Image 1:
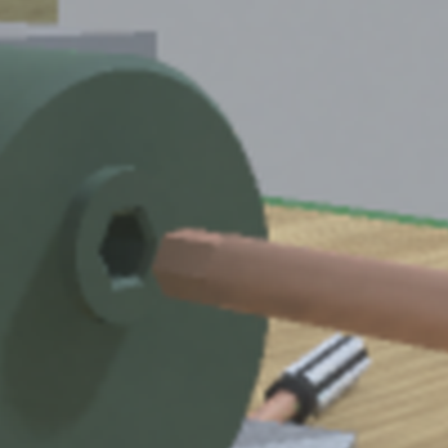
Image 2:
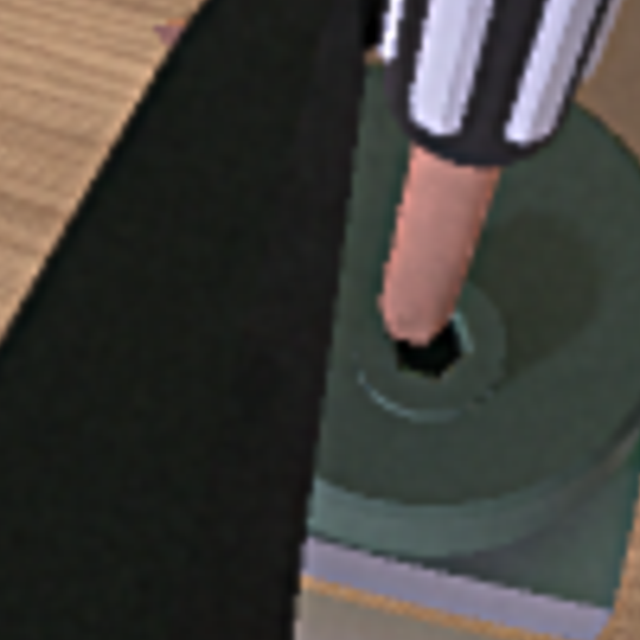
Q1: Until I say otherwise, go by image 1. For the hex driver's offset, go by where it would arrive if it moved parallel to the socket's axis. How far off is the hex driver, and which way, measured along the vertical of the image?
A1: 0.9 mm toward the bottom
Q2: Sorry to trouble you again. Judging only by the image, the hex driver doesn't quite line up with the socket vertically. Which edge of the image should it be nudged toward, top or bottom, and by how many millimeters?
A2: Top, 0.9 mm
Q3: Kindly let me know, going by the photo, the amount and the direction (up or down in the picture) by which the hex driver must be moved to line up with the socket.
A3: Up, 0.9 mm
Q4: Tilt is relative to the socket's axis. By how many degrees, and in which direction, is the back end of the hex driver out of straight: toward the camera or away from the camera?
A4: 4.6°, toward the camera
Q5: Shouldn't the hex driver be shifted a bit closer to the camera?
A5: Yes
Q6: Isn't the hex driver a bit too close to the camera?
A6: No
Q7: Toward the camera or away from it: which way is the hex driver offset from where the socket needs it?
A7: Away
